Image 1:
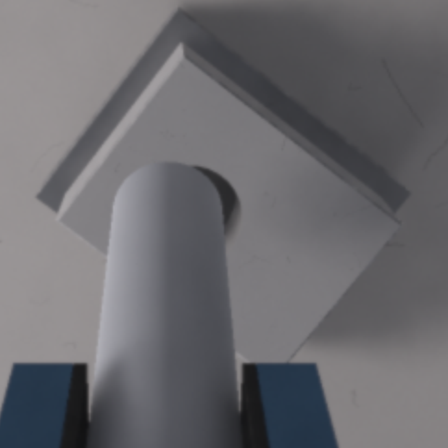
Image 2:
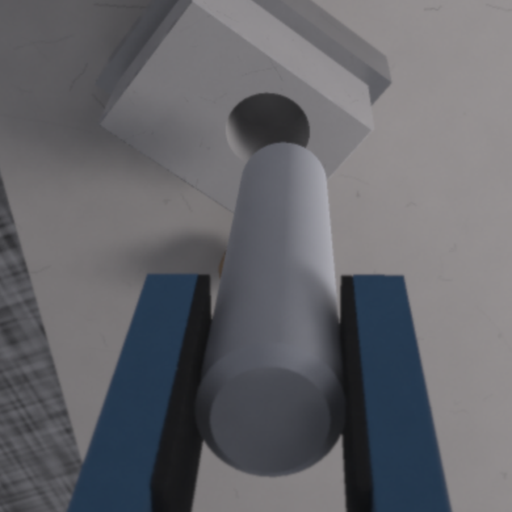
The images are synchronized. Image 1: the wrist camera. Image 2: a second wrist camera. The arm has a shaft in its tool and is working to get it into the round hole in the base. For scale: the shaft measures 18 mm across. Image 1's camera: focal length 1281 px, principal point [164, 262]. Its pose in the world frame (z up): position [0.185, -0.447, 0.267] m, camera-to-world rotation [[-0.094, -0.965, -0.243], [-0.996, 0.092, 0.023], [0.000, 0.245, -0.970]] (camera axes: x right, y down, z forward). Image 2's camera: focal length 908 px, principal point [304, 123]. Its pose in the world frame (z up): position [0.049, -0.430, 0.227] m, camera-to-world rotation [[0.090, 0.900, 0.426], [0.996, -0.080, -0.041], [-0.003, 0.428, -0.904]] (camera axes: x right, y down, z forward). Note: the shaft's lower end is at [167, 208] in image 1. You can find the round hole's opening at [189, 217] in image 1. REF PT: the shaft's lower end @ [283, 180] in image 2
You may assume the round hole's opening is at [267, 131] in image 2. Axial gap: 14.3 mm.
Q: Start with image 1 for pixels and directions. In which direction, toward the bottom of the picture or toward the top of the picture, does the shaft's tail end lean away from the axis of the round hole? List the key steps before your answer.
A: Tip at [167, 208]
50 mm back along its center line: [166, 354]
If it were straight, that would be at [168, 287]
The difference has a component of 69.3 px toward the bottom of the picture
At about 7.38 px/mm, that's 69.3 / 7.38 = 9.4 mm
Its tail end leans asin(9.4 / 50) = 11° that way, so its tip points toward the top of the picture
Answer: Down
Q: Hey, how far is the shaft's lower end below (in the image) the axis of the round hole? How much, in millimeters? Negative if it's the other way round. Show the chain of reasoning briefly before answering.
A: Tip at [167, 208], round hole at [189, 217]
Gap along the axis ≈ 14.3 mm
Pushed straight in, it lands at [167, 191]
Its miss has a component of 26.0 px toward the top of the picture
Scale that way ≈ 5.52 px/mm
Offset = 26.0 / 5.52 = 4.7 mm
Answer: -4.7
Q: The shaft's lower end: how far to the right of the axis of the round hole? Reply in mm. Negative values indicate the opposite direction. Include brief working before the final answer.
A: Tip at [167, 208], round hole at [189, 217]
Gap along the axis ≈ 14.3 mm
Pushed straight in, it lands at [167, 191]
Its miss has a component of 22.0 px to the left
Scale that way ≈ 5.63 px/mm
Offset = 22.0 / 5.63 = 3.9 mm
Answer: -3.9
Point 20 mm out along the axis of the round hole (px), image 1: [191, 243]
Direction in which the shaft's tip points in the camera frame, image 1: [0.01, -0.42, 0.91]
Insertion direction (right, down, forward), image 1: [0.00, -0.24, 0.97]
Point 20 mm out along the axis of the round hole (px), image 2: [264, 174]
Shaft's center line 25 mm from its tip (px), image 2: [281, 222]
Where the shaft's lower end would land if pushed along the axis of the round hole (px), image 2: [285, 150]
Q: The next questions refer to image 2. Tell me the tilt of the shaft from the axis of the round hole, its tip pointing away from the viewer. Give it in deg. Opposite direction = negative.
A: 11
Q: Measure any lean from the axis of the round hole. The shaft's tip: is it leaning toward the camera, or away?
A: away
